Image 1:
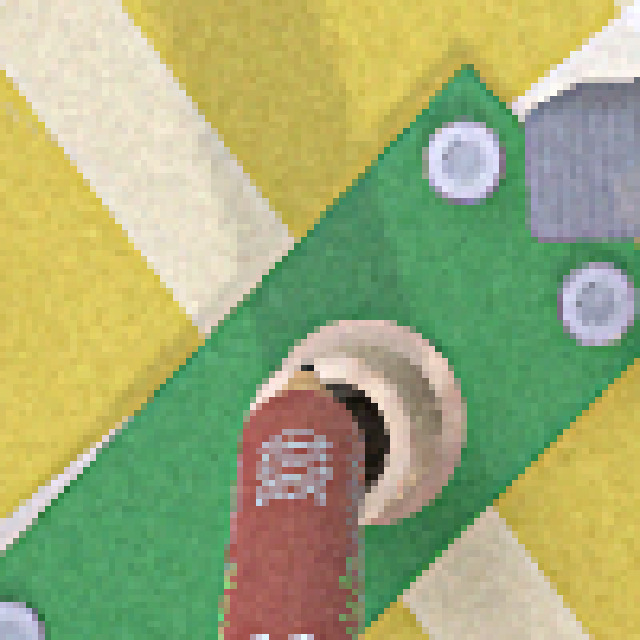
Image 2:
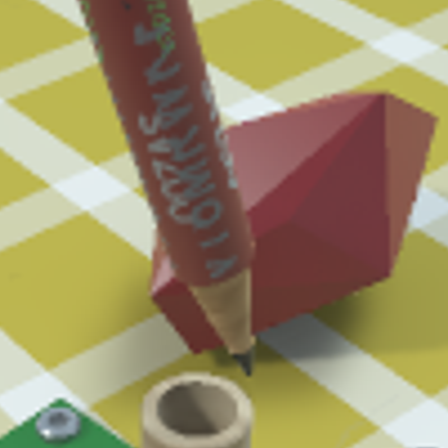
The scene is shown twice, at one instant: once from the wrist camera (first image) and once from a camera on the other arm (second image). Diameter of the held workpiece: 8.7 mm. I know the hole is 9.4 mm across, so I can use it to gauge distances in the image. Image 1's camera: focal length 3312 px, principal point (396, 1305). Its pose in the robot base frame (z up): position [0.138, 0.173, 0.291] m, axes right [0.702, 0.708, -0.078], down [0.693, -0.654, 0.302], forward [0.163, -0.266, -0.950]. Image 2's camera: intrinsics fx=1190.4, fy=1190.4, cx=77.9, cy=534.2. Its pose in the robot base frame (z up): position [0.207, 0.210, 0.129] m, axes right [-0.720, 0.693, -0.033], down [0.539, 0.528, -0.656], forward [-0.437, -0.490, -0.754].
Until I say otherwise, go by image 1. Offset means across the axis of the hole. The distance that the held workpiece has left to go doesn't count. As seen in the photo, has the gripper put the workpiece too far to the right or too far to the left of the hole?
It has put it too far to the left.

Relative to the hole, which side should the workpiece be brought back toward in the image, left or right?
Right

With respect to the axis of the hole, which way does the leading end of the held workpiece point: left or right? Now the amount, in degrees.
left, 4 degrees

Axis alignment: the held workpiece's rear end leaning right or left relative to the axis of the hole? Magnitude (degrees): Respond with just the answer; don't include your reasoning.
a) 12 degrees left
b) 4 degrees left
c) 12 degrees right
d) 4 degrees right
d

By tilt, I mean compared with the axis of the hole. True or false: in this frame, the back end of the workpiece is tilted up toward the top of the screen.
False

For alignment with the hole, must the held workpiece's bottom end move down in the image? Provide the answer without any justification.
yes

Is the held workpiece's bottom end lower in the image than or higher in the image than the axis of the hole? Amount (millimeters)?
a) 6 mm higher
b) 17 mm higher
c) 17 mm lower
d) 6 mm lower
a
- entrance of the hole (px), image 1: (327, 443)
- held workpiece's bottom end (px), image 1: (306, 367)
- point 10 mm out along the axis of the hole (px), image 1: (314, 451)
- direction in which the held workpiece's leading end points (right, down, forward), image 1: [0.00, -0.56, 0.83]
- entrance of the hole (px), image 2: (197, 408)
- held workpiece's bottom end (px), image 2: (248, 372)
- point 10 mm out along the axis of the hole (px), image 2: (201, 341)
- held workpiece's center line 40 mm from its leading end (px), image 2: (152, 63)
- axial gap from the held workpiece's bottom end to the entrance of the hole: 4 mm
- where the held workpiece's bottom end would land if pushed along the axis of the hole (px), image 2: (245, 401)
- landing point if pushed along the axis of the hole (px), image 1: (313, 365)

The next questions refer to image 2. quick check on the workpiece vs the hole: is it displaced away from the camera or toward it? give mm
away from the camera, 2 mm

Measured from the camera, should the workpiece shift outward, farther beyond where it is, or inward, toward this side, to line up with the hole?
Inward

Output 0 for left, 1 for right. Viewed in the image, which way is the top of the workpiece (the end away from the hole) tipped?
0
